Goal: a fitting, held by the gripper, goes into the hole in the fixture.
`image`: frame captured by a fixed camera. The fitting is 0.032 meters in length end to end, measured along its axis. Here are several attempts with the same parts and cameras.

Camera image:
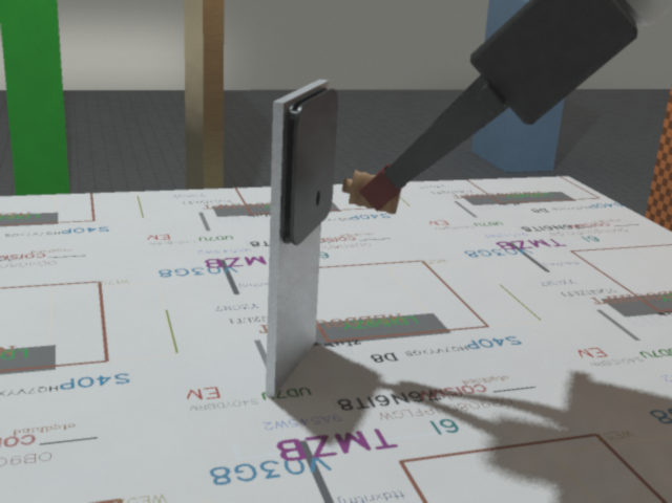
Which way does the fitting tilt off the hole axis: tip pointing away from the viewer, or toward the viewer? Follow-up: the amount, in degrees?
toward, 2°
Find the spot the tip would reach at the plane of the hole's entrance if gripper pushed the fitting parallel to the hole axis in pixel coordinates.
(325, 182)

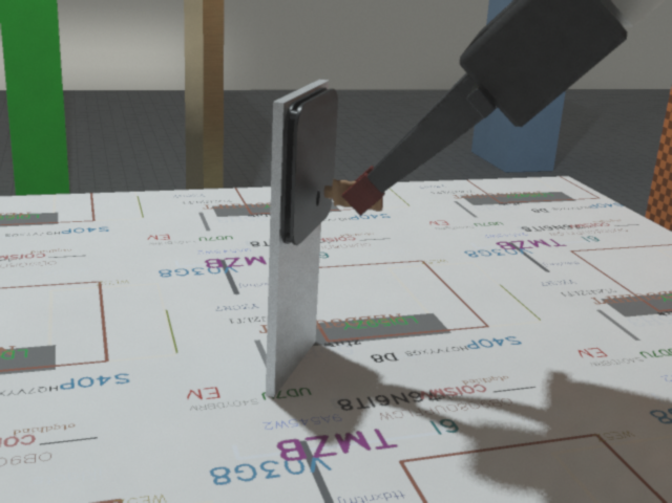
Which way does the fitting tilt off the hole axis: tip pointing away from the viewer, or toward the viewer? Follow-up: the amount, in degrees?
toward, 3°
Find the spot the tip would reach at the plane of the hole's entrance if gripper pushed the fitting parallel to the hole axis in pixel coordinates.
(319, 190)

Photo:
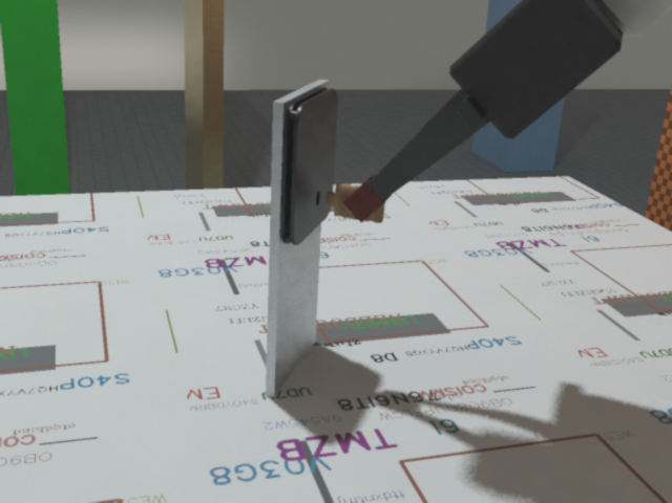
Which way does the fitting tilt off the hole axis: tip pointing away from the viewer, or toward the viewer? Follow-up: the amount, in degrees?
away, 1°
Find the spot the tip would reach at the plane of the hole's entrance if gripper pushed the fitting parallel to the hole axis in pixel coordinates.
(317, 196)

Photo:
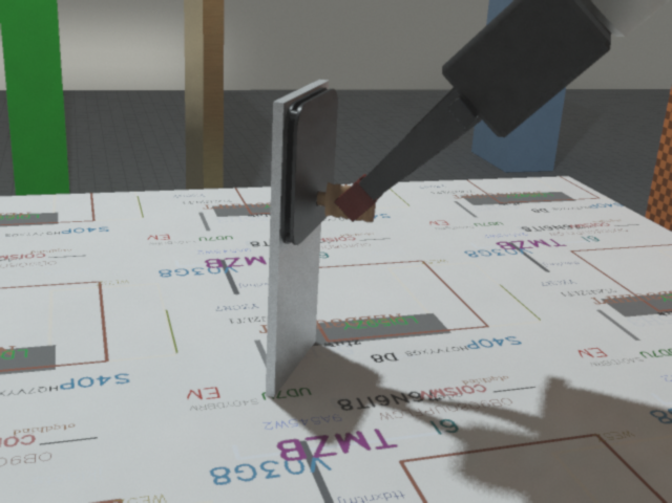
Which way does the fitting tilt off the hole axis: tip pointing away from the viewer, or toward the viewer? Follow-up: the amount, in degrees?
0°
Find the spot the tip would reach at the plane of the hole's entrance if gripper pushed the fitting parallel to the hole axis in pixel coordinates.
(318, 198)

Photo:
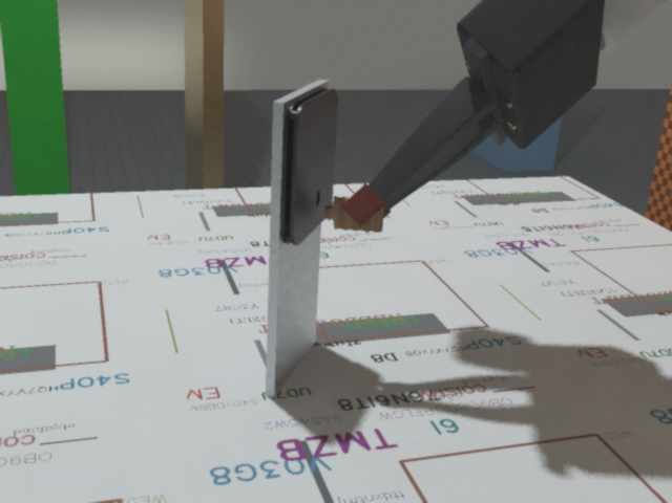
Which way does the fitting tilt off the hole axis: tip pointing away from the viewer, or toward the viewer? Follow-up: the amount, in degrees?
away, 1°
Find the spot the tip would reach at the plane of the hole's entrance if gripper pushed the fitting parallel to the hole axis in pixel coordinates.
(318, 211)

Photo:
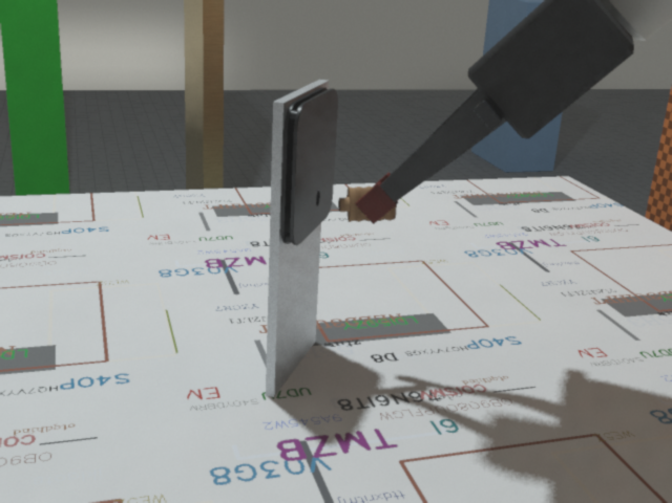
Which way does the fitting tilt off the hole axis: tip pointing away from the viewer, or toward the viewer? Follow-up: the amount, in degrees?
toward, 31°
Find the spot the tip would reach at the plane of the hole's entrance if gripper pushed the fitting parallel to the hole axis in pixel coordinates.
(317, 201)

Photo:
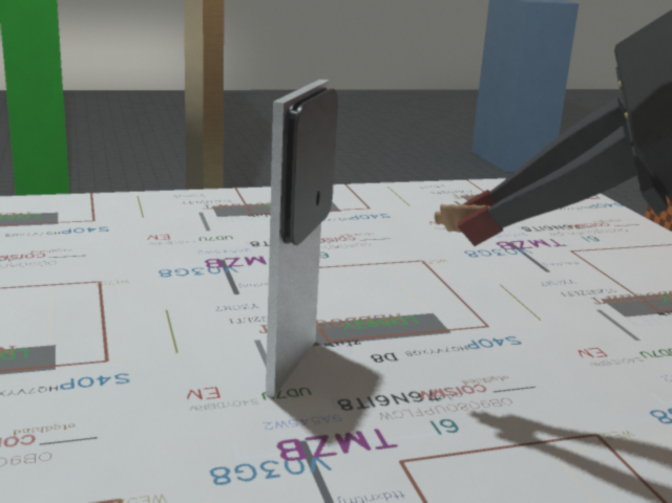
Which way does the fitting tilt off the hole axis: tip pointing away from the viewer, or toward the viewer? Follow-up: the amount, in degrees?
away, 17°
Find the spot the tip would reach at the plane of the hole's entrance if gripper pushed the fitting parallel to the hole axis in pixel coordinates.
(318, 200)

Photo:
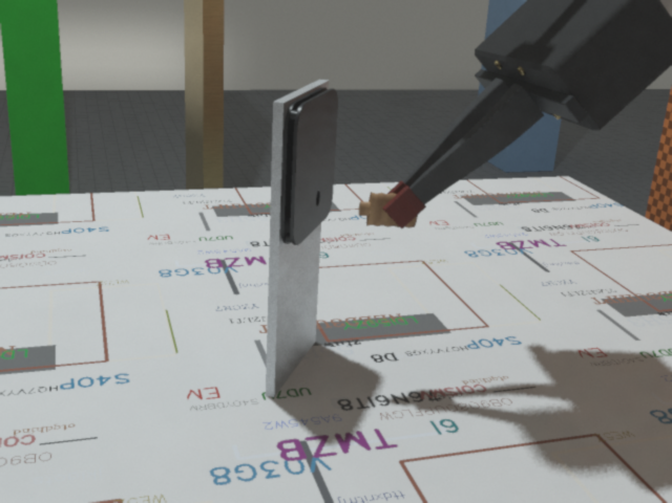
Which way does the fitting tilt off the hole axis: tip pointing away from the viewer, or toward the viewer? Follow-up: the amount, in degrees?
toward, 26°
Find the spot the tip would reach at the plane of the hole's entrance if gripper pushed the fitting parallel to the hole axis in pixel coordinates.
(315, 202)
